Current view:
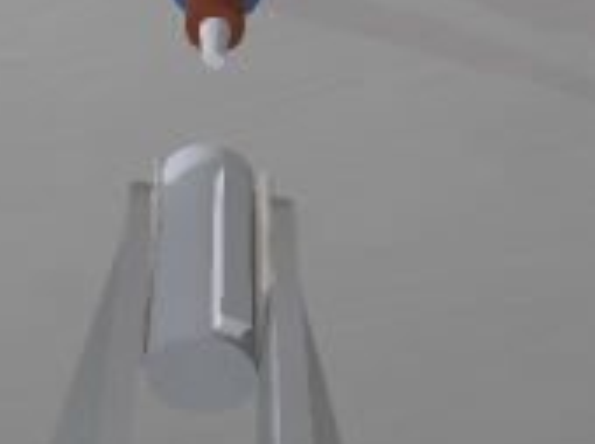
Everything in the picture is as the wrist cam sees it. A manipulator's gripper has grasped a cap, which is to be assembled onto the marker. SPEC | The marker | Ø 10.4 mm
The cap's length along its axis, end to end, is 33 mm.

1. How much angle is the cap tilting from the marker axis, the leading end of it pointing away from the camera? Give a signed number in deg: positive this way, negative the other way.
0

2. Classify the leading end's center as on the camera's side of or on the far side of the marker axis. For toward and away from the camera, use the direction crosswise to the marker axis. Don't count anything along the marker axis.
far side

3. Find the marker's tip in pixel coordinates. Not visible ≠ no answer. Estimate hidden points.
(214, 60)

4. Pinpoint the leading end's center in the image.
(207, 178)

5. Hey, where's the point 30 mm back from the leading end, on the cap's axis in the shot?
(201, 358)

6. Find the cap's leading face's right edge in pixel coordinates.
(254, 181)

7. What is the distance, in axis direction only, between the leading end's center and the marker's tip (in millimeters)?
20.7 mm

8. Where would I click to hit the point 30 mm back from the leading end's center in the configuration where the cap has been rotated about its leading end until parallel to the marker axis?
(201, 358)

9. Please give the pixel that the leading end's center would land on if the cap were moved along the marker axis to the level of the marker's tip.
(210, 85)
